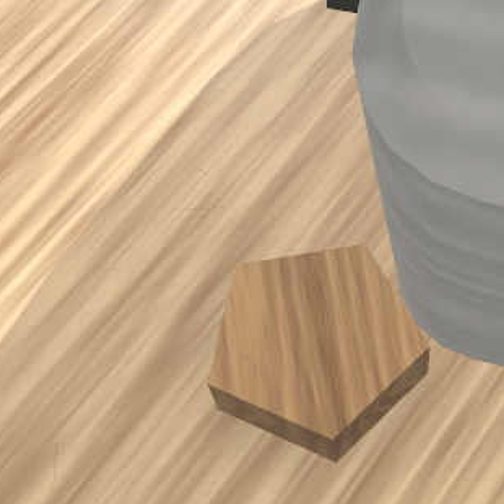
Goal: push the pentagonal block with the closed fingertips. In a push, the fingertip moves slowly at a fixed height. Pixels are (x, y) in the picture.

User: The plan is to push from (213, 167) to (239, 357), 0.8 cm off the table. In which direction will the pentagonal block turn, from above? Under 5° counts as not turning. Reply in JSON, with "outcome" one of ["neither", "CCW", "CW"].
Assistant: {"outcome": "CCW"}

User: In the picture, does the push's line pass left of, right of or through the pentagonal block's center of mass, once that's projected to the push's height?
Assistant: Left of it

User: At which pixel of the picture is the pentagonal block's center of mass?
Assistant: (316, 347)

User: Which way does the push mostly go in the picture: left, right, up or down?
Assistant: down
